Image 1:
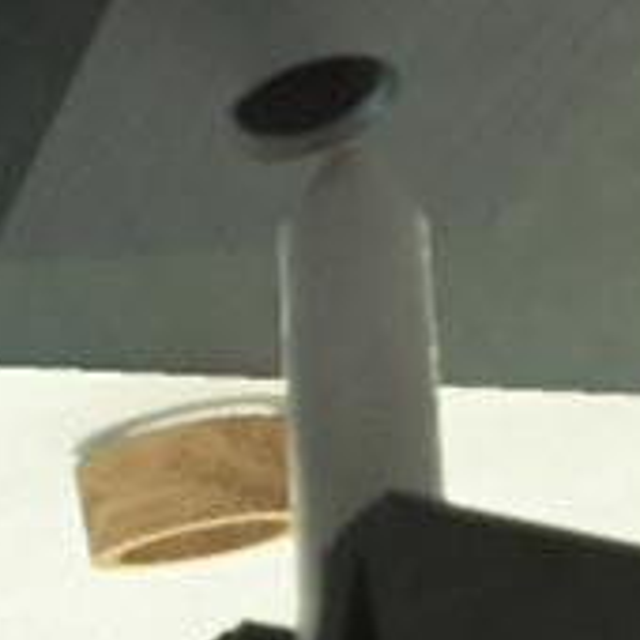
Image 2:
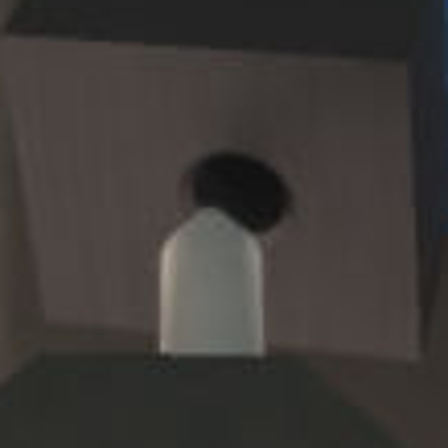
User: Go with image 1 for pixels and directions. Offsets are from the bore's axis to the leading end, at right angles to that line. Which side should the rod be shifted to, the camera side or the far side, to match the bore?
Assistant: The camera side, 1 mm.
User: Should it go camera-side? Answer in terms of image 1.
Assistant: Yes.
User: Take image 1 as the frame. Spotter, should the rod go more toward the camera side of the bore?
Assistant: Yes
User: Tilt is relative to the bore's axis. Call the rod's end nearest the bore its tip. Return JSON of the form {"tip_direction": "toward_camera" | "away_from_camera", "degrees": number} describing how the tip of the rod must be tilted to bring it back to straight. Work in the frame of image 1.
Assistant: {"tip_direction": "toward_camera", "degrees": 11}
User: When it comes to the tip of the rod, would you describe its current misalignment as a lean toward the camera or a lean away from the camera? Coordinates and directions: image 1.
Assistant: Away
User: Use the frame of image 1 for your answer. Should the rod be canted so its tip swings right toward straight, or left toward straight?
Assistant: Left
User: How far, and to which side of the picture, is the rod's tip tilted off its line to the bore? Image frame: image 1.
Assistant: 11° to the right
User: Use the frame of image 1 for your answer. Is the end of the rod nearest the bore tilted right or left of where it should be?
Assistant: right
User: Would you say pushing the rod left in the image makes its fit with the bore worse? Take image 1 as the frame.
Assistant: No
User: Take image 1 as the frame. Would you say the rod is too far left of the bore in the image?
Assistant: No
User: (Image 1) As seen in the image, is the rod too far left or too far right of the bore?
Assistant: Too far right
